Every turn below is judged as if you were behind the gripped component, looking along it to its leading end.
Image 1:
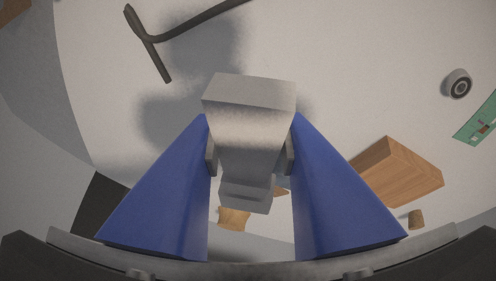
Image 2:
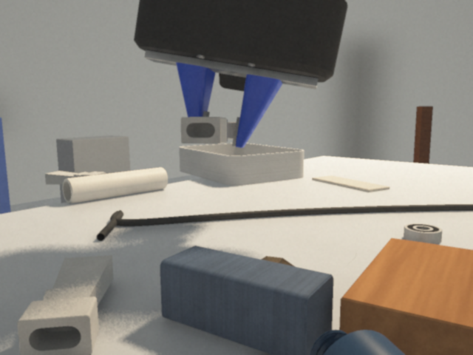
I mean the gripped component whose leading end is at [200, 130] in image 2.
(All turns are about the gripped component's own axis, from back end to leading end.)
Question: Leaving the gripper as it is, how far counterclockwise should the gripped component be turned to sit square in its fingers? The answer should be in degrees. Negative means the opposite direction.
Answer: 10.3
